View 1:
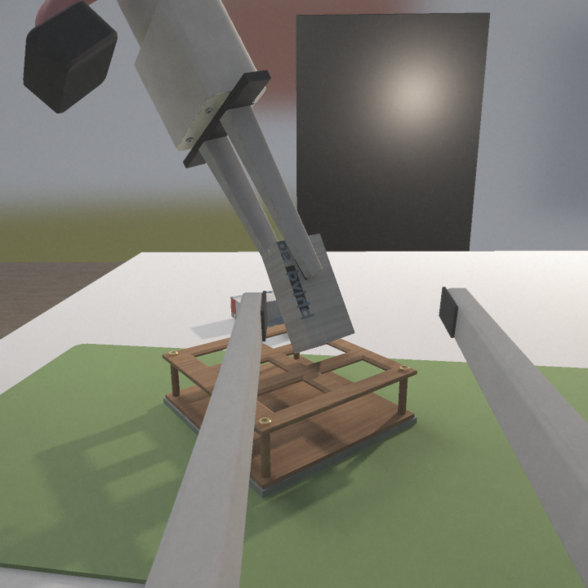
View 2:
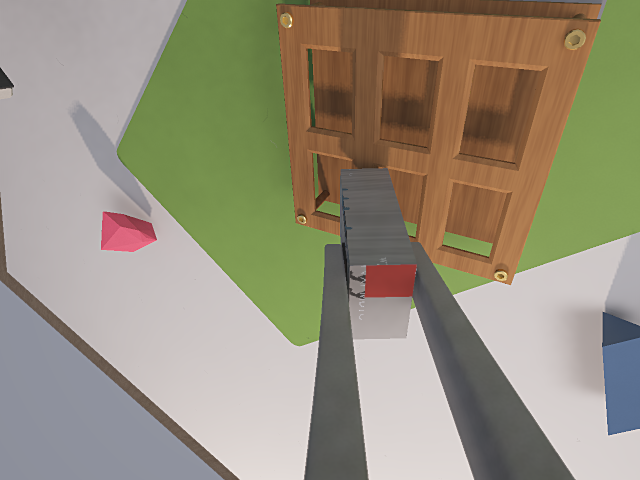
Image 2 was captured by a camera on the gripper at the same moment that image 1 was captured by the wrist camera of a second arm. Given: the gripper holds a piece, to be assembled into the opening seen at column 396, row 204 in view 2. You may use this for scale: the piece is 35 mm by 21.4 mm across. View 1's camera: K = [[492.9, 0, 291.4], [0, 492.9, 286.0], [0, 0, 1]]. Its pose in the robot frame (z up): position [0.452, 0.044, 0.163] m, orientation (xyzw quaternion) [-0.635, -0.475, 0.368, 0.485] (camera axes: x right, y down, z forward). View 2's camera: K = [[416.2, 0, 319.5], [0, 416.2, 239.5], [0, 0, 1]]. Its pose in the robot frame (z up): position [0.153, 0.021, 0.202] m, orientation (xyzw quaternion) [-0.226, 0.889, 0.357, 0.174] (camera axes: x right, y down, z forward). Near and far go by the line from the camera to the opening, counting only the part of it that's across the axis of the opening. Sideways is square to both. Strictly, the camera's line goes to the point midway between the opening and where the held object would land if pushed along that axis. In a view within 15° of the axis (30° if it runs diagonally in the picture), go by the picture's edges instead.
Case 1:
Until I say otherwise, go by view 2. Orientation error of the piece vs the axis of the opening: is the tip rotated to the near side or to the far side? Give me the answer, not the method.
far side

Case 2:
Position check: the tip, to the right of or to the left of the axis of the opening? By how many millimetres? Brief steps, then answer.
Tip at [362, 202], opening at [396, 204]
Gap along the axis ≈ 11.0 mm
Pushed straight in, it lands at [371, 191]
Its miss has a component of 27.9 px left
Scale that way ≈ 2.04 px/mm
Offset = 27.9 / 2.04 = 13.7 mm
=> 13.7 mm left

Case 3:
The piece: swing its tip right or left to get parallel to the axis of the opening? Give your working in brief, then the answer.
Tip at [362, 202]
50 mm back along its center line: [374, 269]
If it were straight, that would be at [311, 264]
The difference has a component of 52.5 px right
At about 2.6 px/mm, that's 52.5 / 2.6 = 20.2 mm
Its tail end leans asin(20.2 / 50) = 24° that way, so its tip points left
=> right

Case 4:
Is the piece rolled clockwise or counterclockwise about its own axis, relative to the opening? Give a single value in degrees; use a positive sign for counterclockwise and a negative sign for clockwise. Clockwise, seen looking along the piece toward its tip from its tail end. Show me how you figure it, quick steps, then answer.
Across its tip, its midline runs from [340, 202] to [385, 201]
Matched to the opening, that would run from [340, 202] to [385, 201]
So it's rolled about 0°
=> 0
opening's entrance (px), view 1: [317, 351]
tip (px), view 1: [325, 343]
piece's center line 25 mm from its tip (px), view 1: [312, 306]
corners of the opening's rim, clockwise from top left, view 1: [285, 353], [326, 340], [348, 350], [306, 363]
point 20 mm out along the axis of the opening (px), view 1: [317, 323]
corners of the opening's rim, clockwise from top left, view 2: [376, 167], [422, 177], [414, 239], [373, 228]
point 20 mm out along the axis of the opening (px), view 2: [380, 226]
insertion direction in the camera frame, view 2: [0.47, -0.56, 0.68]
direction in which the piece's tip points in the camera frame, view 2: [0.00, -0.58, 0.81]
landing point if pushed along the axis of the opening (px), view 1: [324, 359]
